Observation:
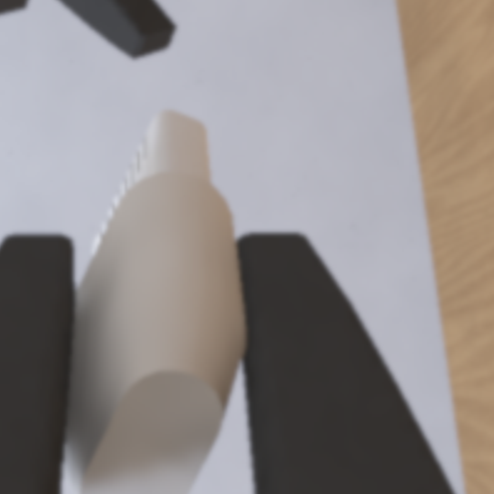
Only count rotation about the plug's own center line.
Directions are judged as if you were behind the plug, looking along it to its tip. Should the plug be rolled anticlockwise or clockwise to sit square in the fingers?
Anticlockwise
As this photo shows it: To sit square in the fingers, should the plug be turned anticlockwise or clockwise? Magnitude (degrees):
24.1° anticlockwise
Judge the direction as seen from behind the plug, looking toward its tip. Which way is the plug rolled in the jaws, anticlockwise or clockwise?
Clockwise
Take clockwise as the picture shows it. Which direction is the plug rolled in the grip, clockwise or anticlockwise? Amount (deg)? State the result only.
24.1° clockwise
